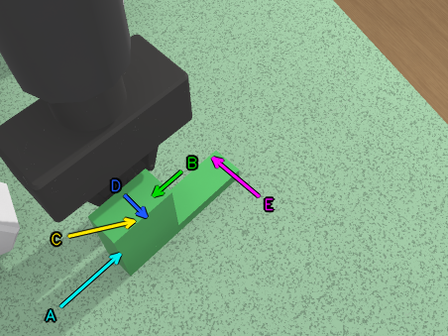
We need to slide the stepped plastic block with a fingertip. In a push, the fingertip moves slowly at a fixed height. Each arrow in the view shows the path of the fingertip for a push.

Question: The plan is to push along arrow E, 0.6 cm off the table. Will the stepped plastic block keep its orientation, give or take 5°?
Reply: No.
